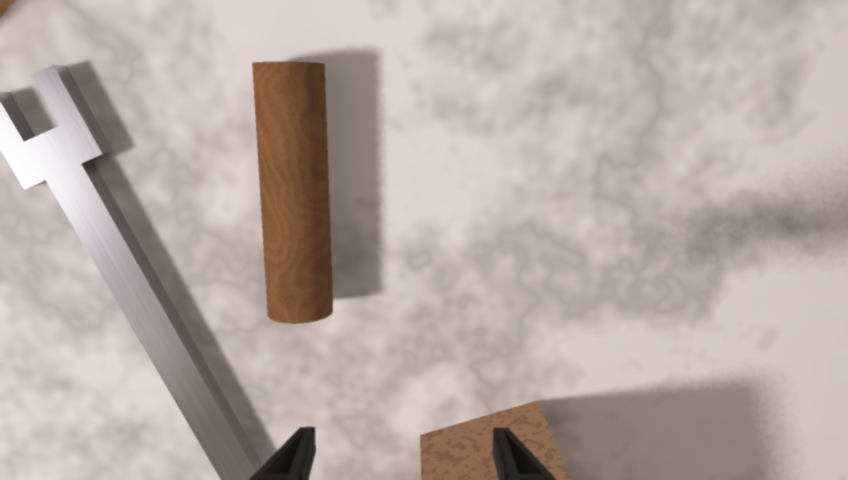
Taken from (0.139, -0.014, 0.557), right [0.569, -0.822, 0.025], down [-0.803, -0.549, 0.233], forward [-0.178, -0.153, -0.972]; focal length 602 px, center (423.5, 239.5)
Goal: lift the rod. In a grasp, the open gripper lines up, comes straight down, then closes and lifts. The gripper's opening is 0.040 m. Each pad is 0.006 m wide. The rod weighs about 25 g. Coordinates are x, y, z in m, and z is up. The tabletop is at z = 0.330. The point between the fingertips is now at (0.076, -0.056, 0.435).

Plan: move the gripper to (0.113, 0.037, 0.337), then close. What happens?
A finger hits the rod on the way in.

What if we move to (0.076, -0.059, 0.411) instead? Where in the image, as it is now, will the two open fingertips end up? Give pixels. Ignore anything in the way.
(336, 393) and (487, 394)

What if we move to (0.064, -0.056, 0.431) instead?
(291, 466) and (461, 466)

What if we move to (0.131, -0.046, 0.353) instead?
(413, 169) and (531, 171)
